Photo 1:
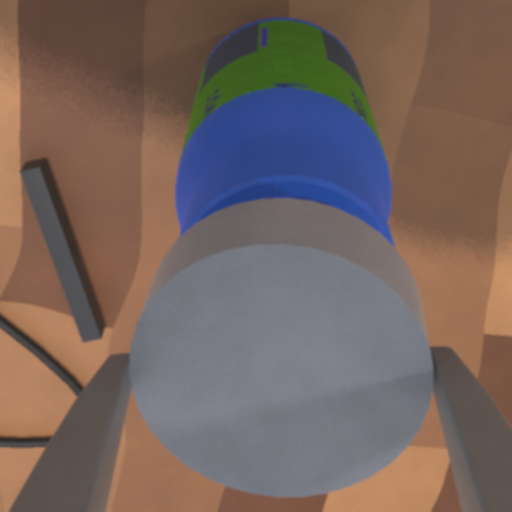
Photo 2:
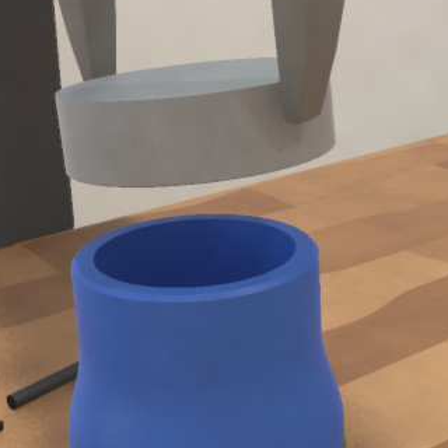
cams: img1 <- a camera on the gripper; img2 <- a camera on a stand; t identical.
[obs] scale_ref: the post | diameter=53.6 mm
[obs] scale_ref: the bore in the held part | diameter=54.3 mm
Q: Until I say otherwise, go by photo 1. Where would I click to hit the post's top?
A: (286, 278)

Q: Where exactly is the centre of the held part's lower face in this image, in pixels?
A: (284, 319)

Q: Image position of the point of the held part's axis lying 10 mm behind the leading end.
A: (281, 353)

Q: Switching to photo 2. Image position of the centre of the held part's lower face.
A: (200, 154)

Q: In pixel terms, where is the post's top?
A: (194, 250)

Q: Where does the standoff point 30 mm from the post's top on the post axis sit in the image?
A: (185, 114)

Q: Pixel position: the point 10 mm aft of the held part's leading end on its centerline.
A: (195, 108)

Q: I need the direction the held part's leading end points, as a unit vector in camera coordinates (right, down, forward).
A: [0.11, 0.97, 0.22]

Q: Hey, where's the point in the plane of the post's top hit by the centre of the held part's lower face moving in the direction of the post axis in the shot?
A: (206, 244)

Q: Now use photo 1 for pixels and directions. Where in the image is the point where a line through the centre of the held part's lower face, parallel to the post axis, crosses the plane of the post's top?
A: (283, 263)

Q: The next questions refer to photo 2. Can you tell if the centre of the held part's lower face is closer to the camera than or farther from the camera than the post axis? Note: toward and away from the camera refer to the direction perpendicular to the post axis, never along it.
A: farther

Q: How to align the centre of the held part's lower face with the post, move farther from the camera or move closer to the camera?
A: closer

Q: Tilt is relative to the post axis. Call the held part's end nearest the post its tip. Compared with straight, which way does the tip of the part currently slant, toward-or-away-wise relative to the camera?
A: Toward the camera

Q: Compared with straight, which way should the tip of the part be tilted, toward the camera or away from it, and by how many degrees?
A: Away from the camera, 3.3°

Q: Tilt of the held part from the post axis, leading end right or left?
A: right

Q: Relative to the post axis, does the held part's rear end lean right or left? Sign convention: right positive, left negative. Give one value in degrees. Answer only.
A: -2.7
